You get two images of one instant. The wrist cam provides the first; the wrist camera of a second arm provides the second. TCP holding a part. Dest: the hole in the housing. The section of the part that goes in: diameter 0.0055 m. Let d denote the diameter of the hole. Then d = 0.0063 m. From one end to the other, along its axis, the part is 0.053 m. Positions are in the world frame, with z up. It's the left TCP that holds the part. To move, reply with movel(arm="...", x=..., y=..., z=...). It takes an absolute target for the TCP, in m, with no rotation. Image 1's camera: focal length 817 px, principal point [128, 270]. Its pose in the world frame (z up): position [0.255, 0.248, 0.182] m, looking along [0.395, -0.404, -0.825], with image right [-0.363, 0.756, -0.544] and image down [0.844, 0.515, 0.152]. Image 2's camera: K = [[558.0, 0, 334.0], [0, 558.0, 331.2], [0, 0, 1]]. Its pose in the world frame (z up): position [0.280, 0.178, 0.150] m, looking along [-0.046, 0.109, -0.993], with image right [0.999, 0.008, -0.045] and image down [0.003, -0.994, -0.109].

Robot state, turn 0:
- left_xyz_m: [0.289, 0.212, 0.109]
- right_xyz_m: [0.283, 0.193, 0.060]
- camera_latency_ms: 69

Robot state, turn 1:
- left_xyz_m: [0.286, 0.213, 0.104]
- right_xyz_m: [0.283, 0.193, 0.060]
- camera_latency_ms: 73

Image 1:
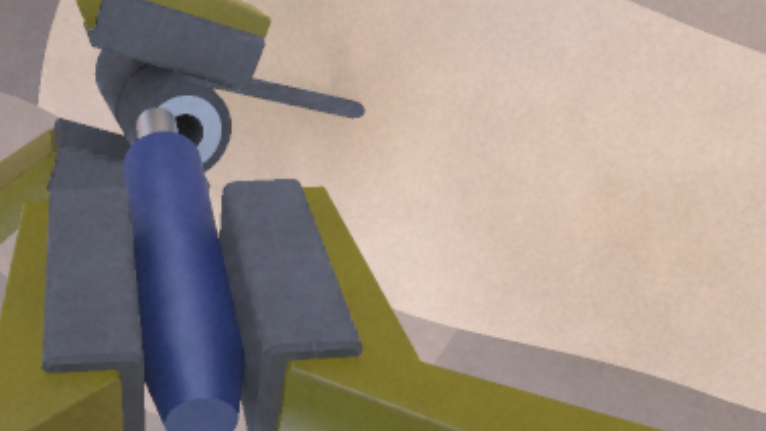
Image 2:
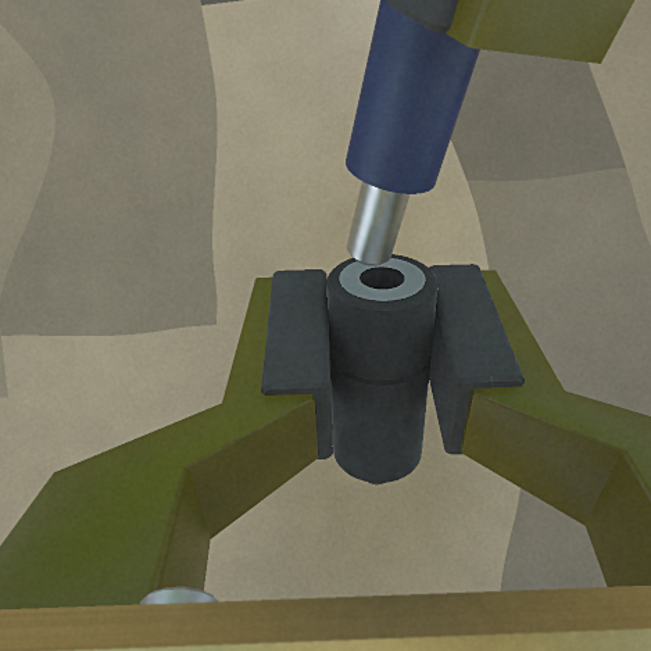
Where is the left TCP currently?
[0.286, 0.213, 0.104]
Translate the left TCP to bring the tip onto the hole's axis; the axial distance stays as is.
movel(arm="left", x=0.288, y=0.218, z=0.099)
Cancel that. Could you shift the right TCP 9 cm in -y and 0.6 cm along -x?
movel(arm="right", x=0.277, y=0.103, z=0.060)
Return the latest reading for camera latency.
73 ms
